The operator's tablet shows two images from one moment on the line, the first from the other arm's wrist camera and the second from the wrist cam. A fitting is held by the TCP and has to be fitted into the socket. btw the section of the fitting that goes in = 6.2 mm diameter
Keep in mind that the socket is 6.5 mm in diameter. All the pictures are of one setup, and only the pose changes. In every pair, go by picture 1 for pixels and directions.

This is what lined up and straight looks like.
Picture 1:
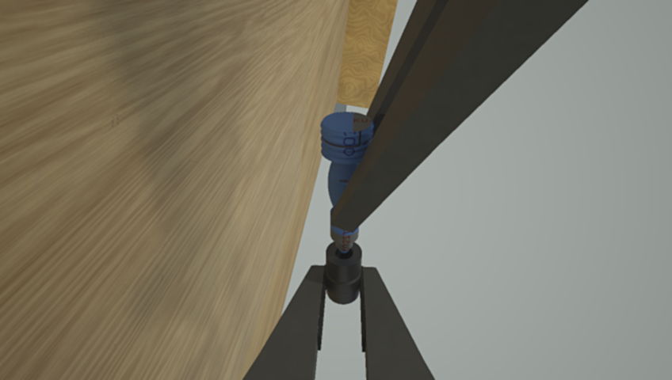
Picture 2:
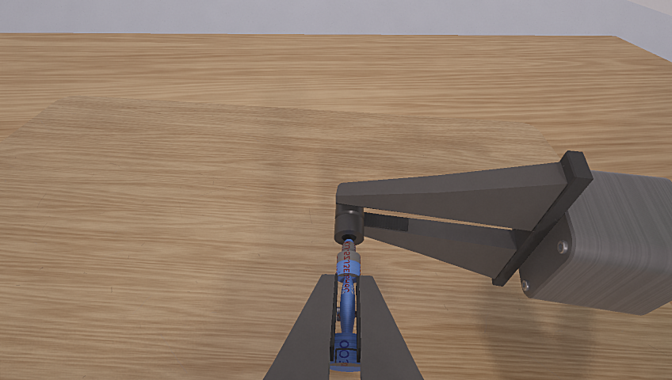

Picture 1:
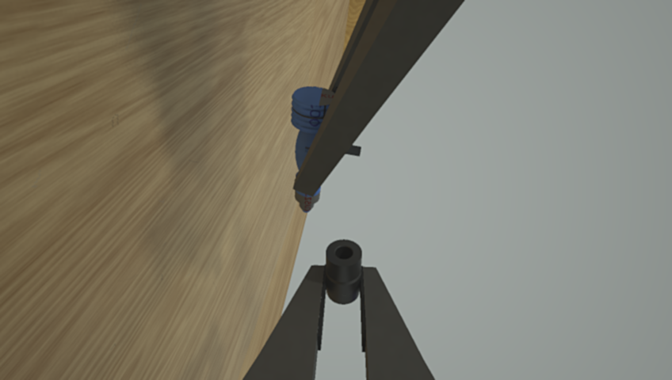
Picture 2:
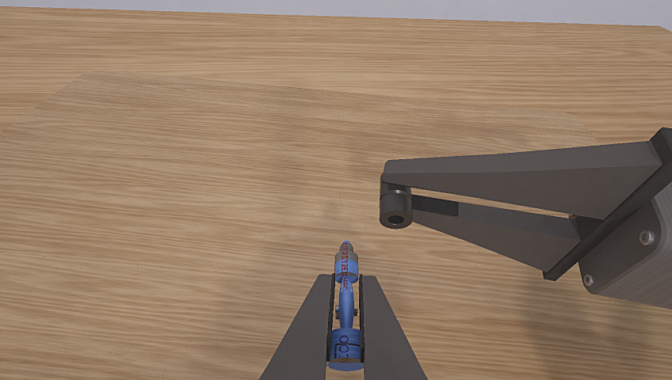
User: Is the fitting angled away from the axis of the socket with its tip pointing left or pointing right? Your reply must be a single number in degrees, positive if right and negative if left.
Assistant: -6
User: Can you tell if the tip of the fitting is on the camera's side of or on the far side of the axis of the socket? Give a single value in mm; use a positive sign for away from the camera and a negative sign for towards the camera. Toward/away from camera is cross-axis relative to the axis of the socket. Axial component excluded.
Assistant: 22
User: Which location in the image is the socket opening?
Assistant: (343, 252)

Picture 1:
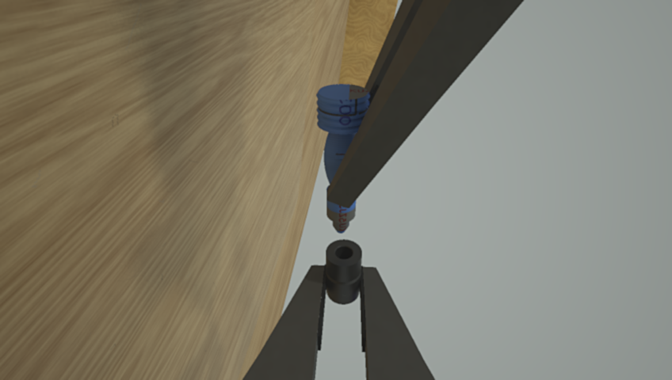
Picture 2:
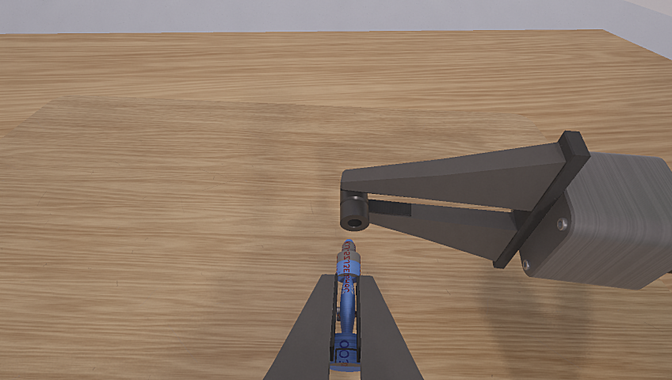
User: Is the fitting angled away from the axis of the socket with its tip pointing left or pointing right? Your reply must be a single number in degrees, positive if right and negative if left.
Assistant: 0
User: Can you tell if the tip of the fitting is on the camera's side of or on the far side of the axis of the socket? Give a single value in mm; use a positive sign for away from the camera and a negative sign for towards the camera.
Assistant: 3
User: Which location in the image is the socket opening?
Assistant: (343, 252)

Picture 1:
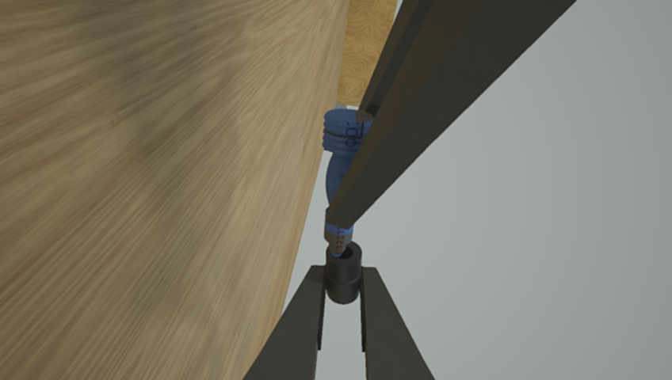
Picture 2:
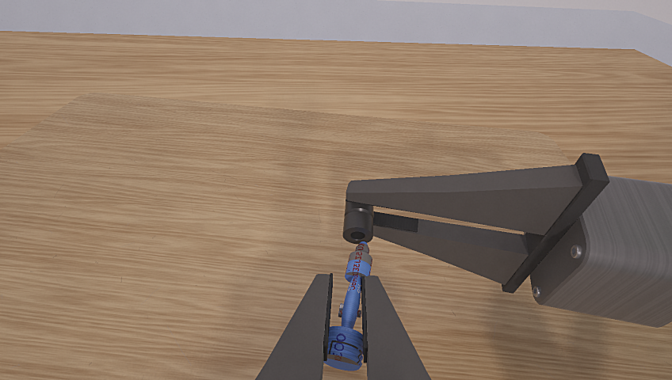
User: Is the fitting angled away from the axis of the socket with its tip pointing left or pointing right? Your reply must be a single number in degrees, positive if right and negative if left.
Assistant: -4
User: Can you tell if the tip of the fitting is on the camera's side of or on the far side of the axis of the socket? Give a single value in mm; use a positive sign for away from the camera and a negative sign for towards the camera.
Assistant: -3
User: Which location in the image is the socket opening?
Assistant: (343, 252)

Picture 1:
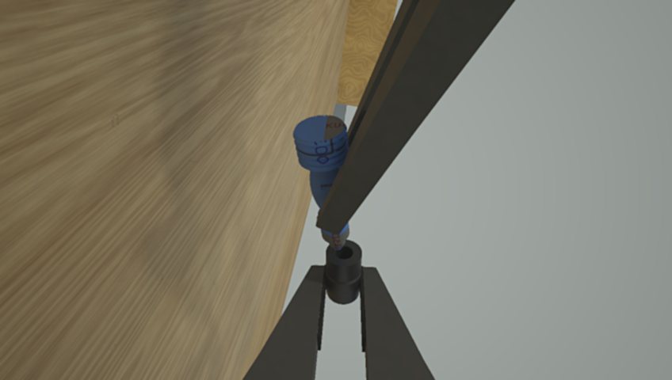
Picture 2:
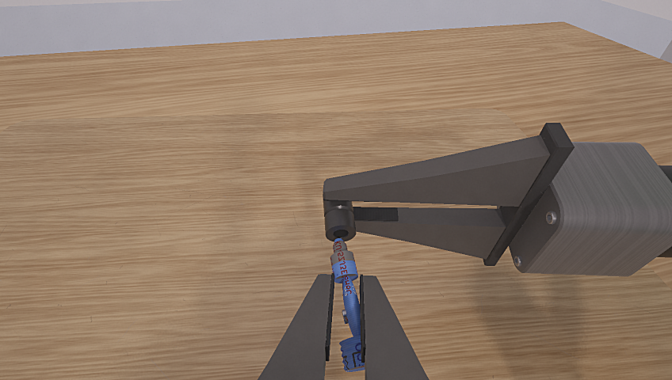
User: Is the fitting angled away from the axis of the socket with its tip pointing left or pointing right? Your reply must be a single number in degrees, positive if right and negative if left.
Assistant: 6
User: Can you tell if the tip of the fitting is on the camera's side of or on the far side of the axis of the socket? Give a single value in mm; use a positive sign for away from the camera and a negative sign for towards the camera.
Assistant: 1
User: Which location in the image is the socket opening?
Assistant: (343, 252)

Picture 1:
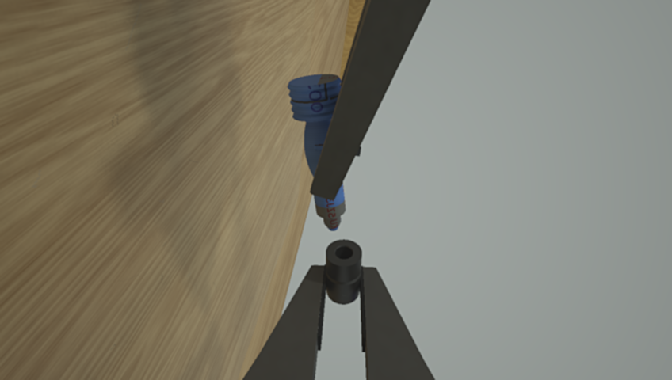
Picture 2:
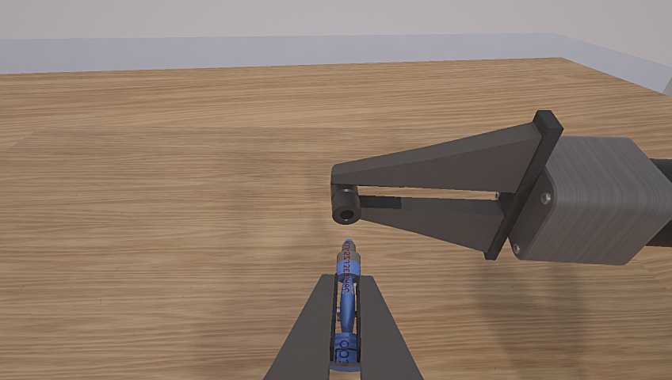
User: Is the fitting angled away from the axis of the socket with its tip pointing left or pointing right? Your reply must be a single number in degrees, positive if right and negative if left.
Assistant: 6
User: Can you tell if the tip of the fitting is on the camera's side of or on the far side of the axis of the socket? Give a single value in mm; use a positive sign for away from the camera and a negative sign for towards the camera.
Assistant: 0
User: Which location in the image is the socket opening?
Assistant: (343, 252)
